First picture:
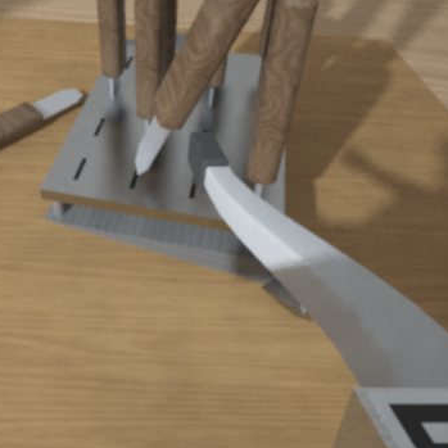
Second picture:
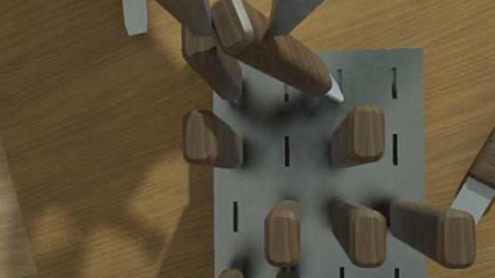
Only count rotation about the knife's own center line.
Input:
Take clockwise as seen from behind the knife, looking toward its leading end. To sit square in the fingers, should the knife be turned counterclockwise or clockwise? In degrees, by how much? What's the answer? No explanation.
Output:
clockwise, 22°
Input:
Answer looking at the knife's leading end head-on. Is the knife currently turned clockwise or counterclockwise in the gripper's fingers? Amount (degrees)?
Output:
clockwise, 22°
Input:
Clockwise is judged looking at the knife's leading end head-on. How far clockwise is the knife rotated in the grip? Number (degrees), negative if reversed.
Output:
22
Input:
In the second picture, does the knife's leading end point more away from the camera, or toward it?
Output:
away
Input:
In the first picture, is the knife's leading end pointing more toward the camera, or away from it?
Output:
away
